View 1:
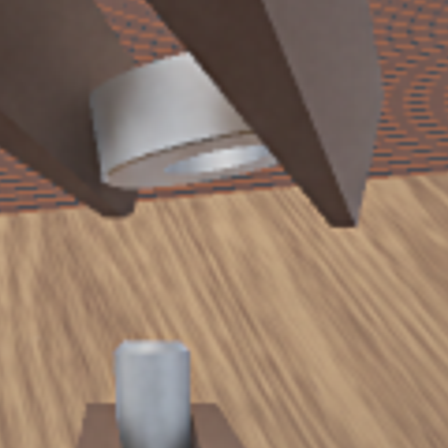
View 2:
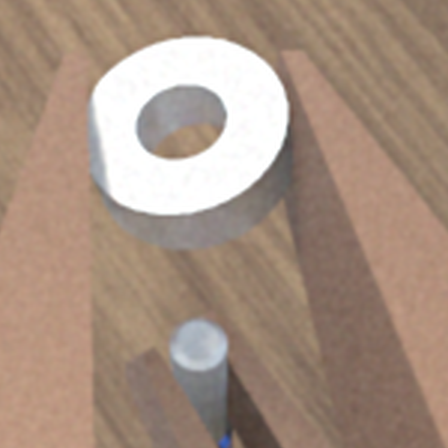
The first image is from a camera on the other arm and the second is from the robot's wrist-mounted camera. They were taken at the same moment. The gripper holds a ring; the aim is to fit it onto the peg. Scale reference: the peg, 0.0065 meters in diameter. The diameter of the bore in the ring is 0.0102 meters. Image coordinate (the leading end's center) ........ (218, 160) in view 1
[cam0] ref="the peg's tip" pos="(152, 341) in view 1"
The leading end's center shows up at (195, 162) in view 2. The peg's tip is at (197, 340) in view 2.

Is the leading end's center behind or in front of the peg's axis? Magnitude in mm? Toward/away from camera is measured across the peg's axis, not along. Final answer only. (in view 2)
Behind, 12.7 mm
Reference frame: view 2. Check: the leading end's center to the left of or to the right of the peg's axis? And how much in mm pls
Right, 0.4 mm
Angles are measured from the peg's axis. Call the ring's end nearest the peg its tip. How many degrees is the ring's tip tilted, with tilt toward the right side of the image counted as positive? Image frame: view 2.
10°
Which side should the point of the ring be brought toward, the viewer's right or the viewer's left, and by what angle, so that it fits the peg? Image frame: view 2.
The viewer's left, 10°
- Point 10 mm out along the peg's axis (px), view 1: (150, 224)
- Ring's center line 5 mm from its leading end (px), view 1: (209, 107)
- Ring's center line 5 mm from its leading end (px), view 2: (186, 136)
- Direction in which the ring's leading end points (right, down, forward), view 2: [0.25, 0.63, 0.73]
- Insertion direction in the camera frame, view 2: [0.07, 0.66, 0.75]
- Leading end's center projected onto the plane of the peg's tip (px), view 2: (198, 241)
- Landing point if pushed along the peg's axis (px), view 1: (220, 338)
